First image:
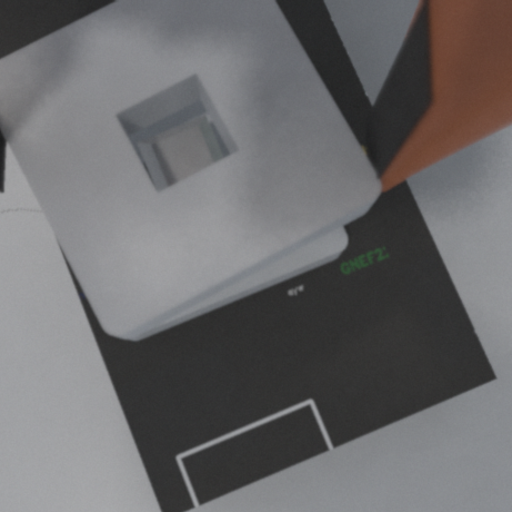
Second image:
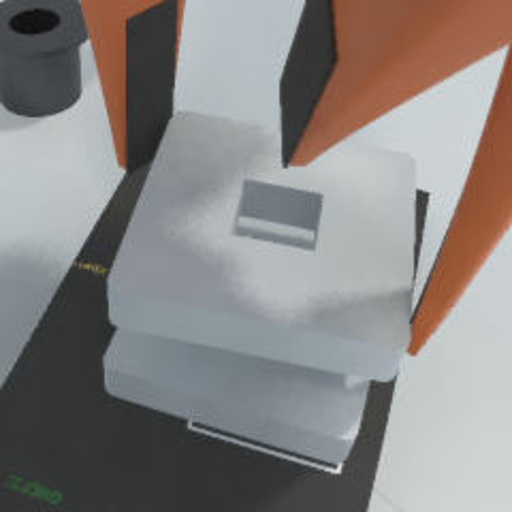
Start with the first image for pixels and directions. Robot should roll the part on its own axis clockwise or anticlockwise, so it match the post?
clockwise

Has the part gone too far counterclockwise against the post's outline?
Yes

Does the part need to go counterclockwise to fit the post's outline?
No

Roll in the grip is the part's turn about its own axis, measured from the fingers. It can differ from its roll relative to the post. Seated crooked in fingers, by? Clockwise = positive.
-28°

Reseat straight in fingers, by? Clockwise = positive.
+28°
